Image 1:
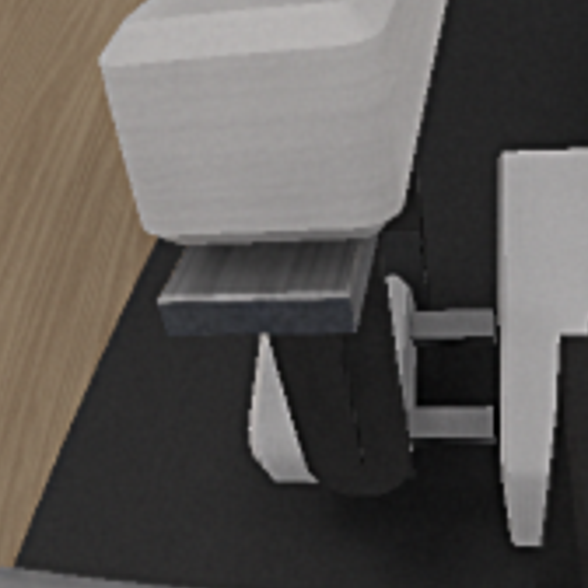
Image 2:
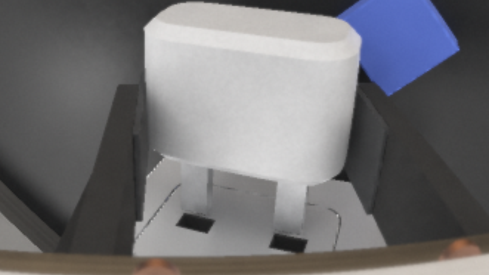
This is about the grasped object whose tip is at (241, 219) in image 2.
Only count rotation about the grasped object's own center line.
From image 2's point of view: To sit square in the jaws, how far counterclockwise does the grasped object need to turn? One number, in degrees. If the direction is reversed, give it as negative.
23
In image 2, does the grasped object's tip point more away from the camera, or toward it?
Away
